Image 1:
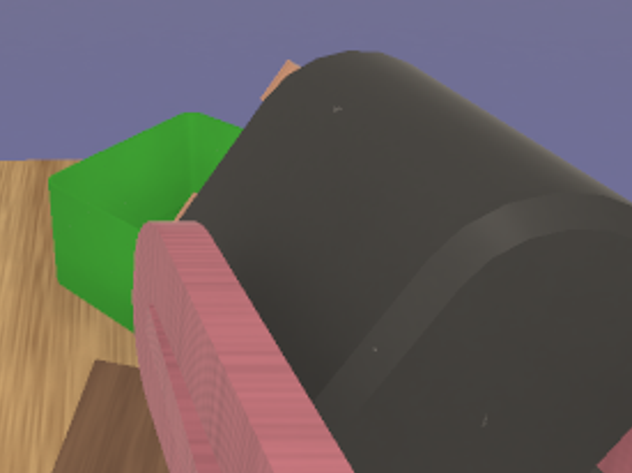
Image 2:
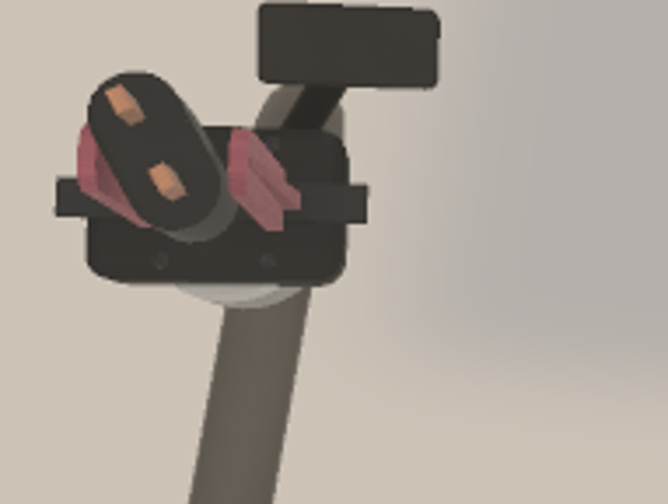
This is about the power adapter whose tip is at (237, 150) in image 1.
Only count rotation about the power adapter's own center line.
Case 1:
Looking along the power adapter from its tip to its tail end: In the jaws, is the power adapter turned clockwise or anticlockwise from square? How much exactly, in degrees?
Anticlockwise, 30°
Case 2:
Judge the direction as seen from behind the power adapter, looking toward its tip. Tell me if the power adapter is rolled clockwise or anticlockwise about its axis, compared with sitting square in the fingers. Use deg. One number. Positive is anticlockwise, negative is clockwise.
-30
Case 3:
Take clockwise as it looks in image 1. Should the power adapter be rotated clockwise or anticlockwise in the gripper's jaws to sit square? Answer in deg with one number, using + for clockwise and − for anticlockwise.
-30
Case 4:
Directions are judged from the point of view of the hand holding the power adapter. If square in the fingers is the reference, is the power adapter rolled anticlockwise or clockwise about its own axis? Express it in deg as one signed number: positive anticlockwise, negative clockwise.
-30
